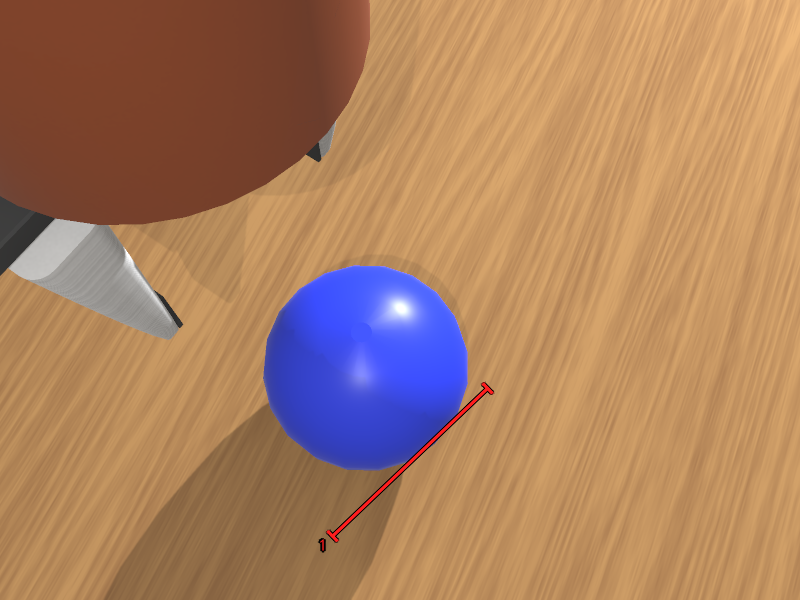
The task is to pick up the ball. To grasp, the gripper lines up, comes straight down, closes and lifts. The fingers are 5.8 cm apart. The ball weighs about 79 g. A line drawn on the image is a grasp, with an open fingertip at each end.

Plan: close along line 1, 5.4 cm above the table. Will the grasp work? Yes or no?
No
